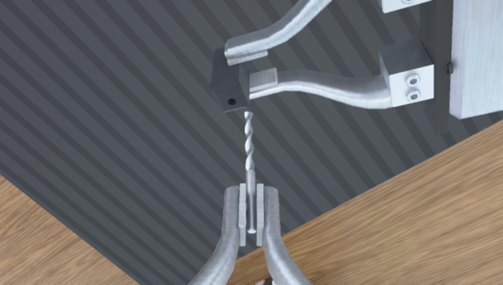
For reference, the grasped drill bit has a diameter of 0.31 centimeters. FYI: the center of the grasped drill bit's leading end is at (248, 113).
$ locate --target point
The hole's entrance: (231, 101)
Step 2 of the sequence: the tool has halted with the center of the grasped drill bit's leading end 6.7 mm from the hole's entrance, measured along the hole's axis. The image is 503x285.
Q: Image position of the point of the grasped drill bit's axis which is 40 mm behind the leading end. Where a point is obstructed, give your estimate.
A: (251, 207)

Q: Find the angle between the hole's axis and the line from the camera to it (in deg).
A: 39 degrees

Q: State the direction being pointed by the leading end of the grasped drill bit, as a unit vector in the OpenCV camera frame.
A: [-0.03, -0.79, 0.62]

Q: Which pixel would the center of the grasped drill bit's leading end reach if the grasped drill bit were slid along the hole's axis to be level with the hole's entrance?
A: (248, 101)

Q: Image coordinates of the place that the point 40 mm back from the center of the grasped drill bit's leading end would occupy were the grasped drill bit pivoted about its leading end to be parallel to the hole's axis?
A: (247, 199)

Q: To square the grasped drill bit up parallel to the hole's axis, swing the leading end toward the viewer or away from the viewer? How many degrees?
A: away, 7 degrees

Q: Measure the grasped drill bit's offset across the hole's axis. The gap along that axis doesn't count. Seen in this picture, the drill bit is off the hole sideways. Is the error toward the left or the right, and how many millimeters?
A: Toward the right, 6.5 mm

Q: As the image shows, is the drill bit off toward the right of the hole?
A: Yes

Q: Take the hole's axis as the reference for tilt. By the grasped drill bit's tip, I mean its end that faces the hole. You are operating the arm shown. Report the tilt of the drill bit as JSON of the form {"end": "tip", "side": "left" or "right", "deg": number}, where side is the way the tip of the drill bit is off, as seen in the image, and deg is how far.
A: {"end": "tip", "side": "left", "deg": 2}
